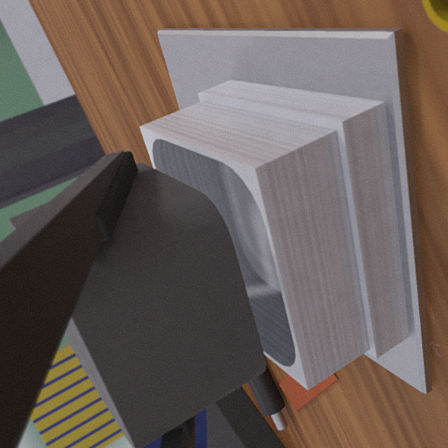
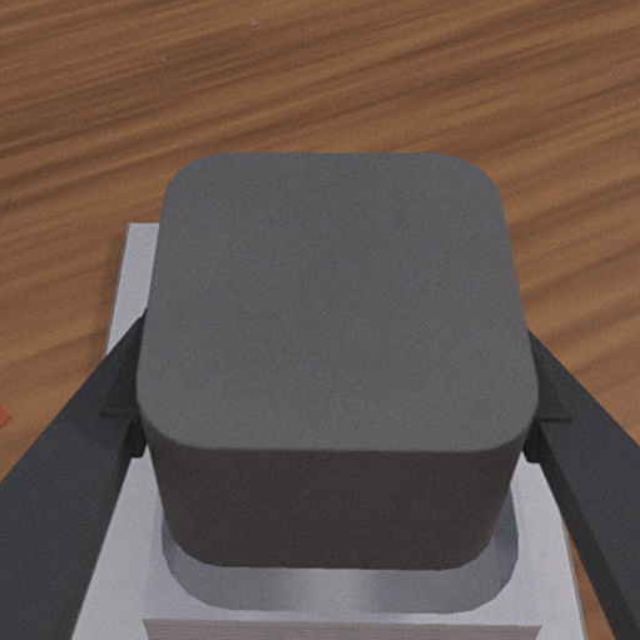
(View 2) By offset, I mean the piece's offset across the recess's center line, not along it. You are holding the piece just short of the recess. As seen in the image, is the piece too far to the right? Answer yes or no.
No
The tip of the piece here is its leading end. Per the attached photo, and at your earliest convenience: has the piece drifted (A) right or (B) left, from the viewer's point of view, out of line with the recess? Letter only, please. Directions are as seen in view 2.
B
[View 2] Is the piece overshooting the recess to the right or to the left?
left
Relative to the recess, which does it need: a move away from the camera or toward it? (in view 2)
toward
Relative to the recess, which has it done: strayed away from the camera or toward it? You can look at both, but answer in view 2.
away
